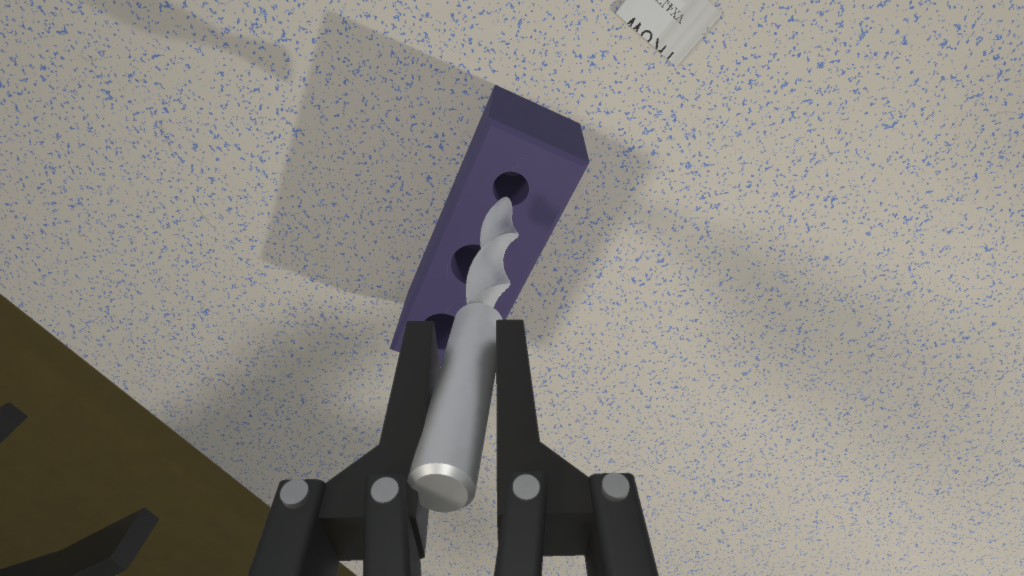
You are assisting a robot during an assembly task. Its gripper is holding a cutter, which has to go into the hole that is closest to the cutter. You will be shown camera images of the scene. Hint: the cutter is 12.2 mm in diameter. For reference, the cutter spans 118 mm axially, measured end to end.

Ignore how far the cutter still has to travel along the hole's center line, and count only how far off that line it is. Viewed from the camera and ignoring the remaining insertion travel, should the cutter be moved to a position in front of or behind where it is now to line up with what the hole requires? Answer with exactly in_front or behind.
in_front
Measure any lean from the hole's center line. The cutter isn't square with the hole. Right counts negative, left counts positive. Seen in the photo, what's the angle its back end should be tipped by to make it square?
-3.4°
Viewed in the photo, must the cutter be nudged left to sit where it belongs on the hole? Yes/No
No
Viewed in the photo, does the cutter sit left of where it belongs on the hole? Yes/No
Yes
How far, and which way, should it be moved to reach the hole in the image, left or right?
1.6 mm right
